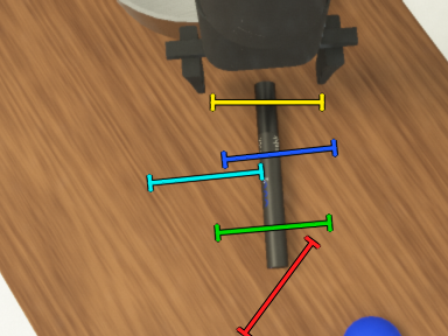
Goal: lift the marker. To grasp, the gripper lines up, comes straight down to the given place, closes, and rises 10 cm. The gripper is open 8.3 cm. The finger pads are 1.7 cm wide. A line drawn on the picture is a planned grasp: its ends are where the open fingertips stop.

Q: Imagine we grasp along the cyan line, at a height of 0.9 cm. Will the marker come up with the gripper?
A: No
